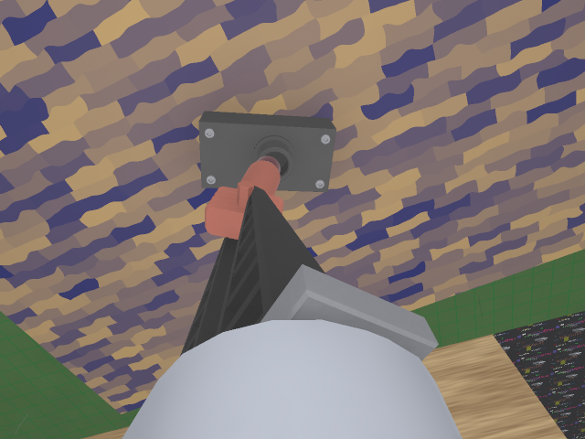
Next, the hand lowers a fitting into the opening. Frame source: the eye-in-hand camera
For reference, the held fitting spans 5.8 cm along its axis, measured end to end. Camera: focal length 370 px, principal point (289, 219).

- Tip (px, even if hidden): (267, 167)
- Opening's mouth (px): (275, 165)
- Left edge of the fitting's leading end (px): (256, 167)
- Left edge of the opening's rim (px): (261, 166)
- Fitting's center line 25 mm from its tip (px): (257, 188)
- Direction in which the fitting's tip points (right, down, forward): [0.14, -0.50, 0.85]
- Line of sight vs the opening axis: 22 degrees
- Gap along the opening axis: 1.5 mm
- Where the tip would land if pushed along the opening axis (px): (267, 166)

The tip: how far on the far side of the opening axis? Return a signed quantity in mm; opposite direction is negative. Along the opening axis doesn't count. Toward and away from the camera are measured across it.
+0.3
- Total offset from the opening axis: 3.7 mm
